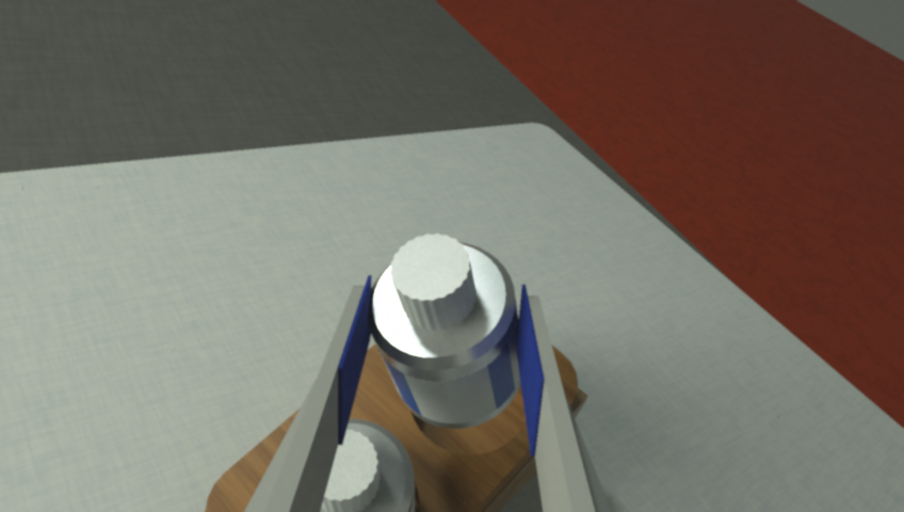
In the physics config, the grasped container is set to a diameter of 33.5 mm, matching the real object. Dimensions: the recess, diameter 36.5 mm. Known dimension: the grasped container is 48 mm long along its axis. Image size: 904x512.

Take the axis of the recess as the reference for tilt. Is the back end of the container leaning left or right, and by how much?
Left, 10.1°

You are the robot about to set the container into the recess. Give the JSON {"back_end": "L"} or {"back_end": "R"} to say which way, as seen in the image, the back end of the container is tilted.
{"back_end": "L"}

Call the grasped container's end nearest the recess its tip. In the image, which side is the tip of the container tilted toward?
Right

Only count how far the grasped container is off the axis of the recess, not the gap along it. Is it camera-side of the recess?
Yes.

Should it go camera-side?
No.

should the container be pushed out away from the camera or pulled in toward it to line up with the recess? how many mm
pushed out away from the camera, 7 mm

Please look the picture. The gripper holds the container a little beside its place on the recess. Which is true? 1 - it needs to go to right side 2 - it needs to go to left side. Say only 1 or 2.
1
